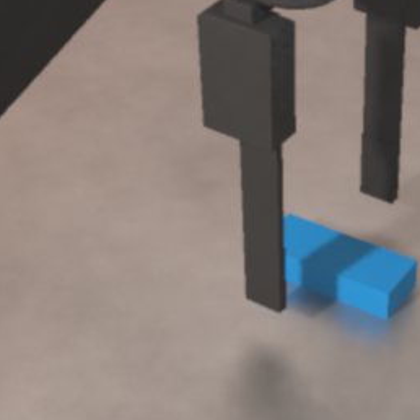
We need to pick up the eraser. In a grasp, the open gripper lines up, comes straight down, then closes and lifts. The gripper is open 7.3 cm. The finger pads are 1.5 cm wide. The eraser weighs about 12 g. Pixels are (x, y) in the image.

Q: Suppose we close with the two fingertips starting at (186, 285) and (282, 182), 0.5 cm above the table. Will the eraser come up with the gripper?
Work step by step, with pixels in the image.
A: Way in: clear.
Between the pads: nothing. They close 0.8 cm to the side of it.
Answer: No.
